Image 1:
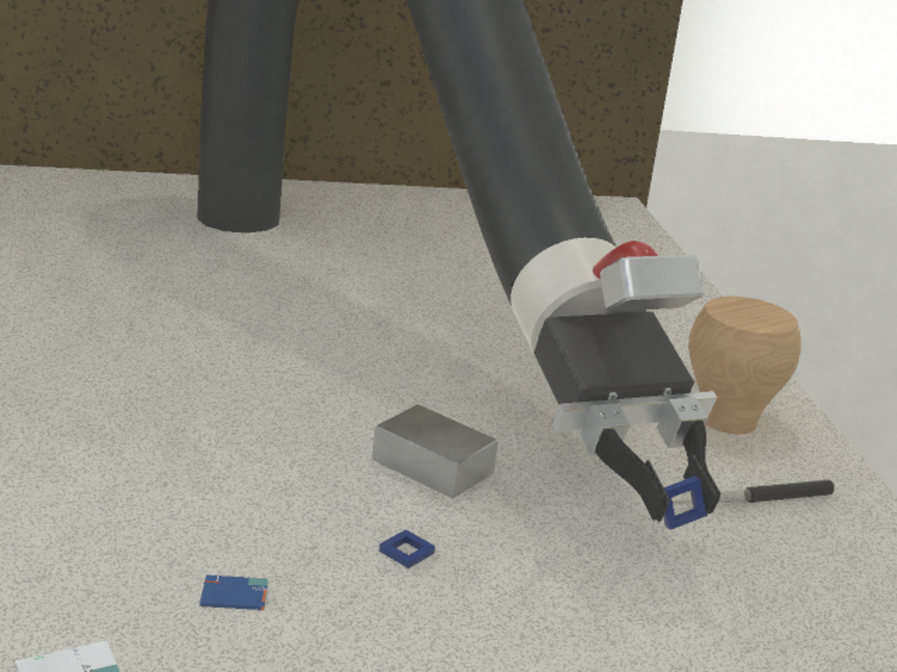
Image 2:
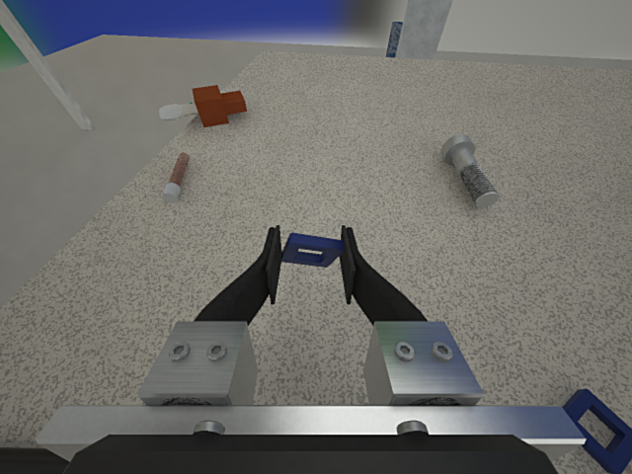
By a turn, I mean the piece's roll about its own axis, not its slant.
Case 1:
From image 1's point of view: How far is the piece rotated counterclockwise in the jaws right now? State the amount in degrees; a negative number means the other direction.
15
